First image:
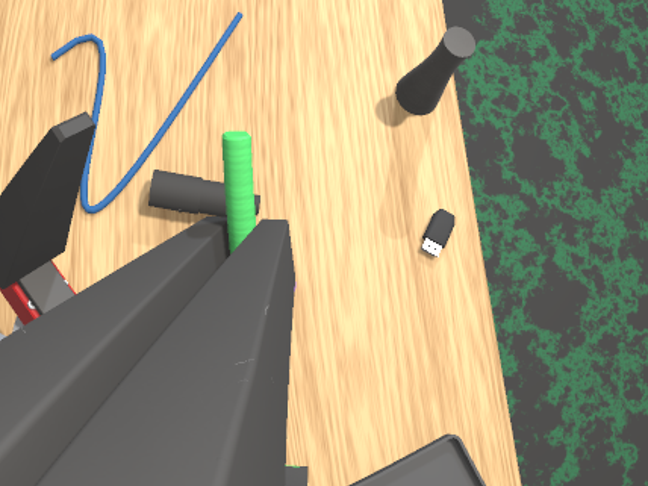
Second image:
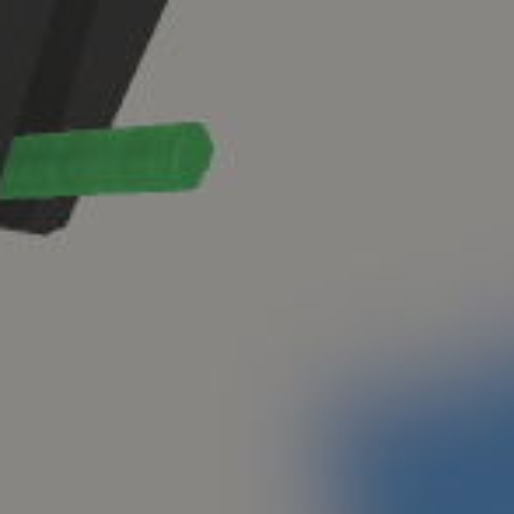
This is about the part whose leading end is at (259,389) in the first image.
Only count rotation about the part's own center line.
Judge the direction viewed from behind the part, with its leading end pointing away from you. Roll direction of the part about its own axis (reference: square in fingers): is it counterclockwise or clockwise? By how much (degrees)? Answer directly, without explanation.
28° counterclockwise
